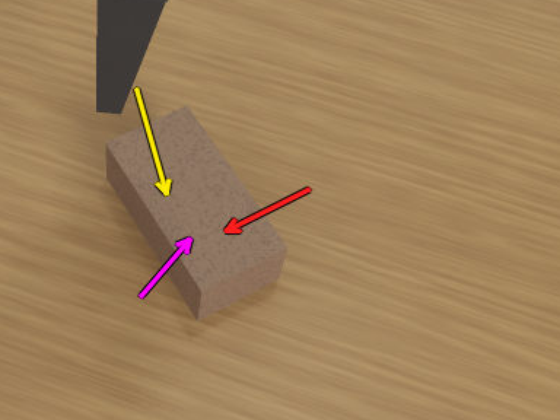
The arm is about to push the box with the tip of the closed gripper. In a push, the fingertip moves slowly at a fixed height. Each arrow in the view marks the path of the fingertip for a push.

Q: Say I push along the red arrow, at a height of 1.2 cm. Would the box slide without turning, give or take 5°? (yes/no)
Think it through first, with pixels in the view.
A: The push goes from (308, 189) to (226, 230).
In the view, it goes mostly left.
The center of mass is at (192, 210).
The push's line passes below the center of mass.
Pushing left, below the center of mass, turns it clockwise.
Answer: no
